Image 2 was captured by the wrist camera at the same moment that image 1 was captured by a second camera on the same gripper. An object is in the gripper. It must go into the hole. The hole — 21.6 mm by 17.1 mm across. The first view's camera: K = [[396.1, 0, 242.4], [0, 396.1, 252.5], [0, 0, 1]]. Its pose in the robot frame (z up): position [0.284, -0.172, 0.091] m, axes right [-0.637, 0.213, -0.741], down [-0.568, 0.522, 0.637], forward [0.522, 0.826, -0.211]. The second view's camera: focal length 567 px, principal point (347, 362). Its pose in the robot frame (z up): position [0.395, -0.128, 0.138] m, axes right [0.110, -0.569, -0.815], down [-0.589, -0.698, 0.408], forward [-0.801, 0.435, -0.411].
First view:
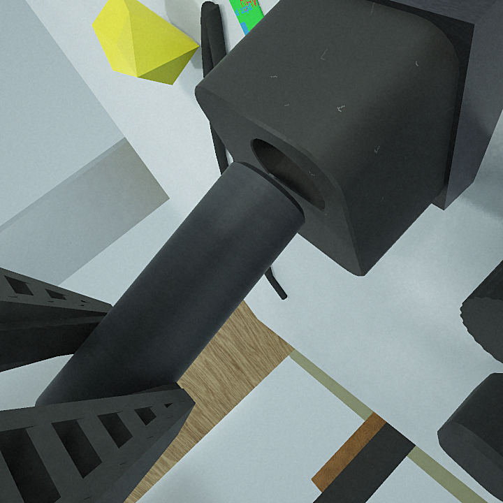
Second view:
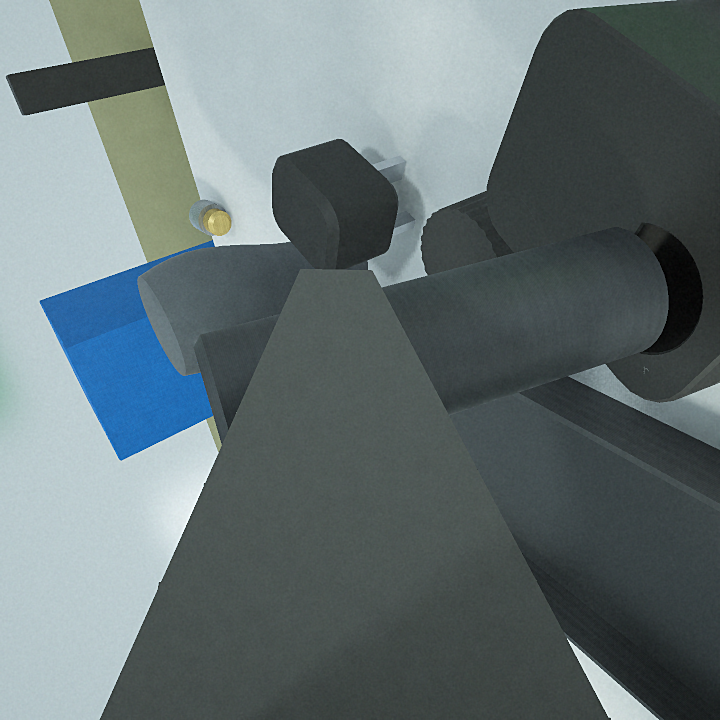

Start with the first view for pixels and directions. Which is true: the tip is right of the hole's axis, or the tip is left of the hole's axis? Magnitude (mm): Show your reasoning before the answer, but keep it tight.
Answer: Tip at (270, 190), hole at (286, 176)
Gap along the axis ≈ 4.4 mm
Pushed straight in, it lands at (284, 175)
Its miss has a component of 2.3 px left
Scale that way ≈ 4.52 px/mm
Offset = 2.3 / 4.52 = 0.5 mm
=> Left, 0.5 mm

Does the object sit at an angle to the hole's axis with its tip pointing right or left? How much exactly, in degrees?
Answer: Left, 4°

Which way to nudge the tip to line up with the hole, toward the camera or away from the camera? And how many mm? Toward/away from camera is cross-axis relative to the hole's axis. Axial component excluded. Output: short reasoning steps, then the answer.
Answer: The first view: tip at (270, 190), hole at (286, 176)
The second view: tip at (620, 289), hole at (639, 290)
Let g be the gap along the axis, d the offset away from the first view's camera, and s the offset to the right in the first view
s ≈ -0.5 mm
In the first view it looks 4.5 mm out along the axis: 0.97 g + 0.26 d = 4.5
In the second view it looks -1.0 mm across the axis (down is positive): -1.0 d - 0.07 s = -1.0
Solving: g = 4.4 mm, d = 1.0 mm
=> Toward, 1.0 mm
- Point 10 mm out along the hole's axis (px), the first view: (255, 209)
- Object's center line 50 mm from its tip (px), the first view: (126, 367)
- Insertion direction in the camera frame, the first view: [0.69, -0.73, 0.05]
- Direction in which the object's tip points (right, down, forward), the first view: [0.63, -0.78, 0.05]
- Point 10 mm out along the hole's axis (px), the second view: (593, 304)
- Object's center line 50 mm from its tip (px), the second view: (331, 375)
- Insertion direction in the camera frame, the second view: [0.91, -0.26, 0.32]
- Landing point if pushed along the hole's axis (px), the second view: (640, 283)

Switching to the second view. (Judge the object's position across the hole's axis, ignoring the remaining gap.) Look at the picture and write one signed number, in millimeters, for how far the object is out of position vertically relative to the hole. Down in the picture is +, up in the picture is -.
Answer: -1.0 mm

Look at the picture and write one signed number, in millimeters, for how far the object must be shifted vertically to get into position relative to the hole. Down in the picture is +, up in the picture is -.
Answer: +1.0 mm
